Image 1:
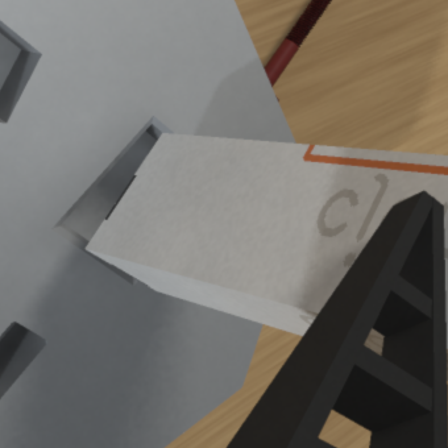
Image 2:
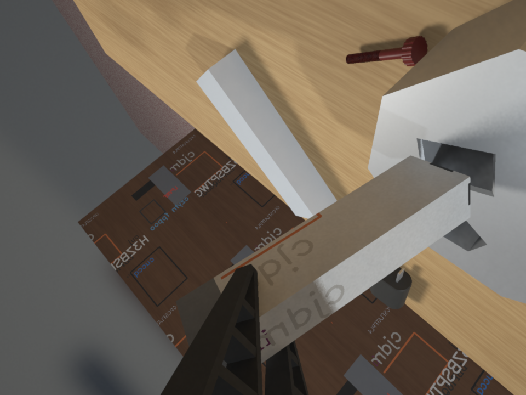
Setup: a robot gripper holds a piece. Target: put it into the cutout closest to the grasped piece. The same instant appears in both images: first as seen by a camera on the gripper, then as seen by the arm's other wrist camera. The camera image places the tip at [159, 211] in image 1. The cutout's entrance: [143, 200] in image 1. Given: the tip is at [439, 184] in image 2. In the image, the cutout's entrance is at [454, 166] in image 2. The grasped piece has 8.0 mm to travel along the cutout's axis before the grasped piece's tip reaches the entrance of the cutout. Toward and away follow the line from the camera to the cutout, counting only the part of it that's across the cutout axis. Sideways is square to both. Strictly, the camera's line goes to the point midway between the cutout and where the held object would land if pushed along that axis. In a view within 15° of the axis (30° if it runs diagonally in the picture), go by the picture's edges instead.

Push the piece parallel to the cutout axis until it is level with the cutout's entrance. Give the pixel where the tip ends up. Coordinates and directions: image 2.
[454, 166]

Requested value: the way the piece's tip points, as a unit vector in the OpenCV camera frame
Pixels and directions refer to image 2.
[0.85, -0.50, 0.19]

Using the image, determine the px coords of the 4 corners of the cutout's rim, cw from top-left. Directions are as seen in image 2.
[420, 141], [491, 156], [490, 193], [425, 174]

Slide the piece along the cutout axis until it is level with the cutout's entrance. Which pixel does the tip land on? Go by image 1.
[142, 201]

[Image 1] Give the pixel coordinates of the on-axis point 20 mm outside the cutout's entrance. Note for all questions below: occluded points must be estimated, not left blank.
[189, 228]

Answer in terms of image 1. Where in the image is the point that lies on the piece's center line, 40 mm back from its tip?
[347, 247]

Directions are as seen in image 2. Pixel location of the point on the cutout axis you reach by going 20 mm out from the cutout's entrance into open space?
[413, 213]

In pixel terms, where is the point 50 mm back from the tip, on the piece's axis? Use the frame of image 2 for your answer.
[290, 282]

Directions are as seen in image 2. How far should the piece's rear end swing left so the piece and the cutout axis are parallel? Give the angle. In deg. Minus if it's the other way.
-13

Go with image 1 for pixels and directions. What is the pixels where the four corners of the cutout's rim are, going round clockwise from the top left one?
[153, 124], [216, 176], [133, 277], [61, 227]

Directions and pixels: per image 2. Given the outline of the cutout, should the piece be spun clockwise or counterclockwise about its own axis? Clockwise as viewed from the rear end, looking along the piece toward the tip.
clockwise

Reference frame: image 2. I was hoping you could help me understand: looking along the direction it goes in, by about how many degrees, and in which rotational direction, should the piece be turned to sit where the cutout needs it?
4° clockwise
